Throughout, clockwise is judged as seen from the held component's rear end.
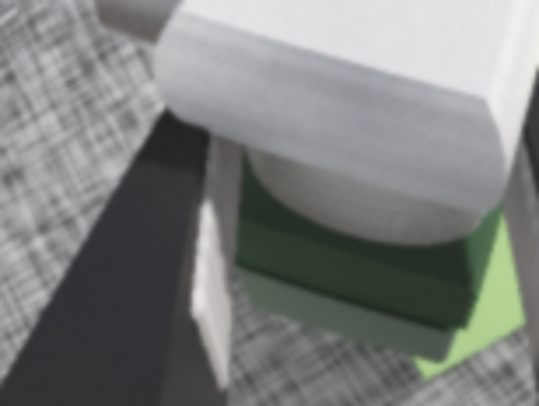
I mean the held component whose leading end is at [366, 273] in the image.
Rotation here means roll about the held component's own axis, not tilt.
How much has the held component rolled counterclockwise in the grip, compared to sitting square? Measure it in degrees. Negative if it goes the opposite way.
-21
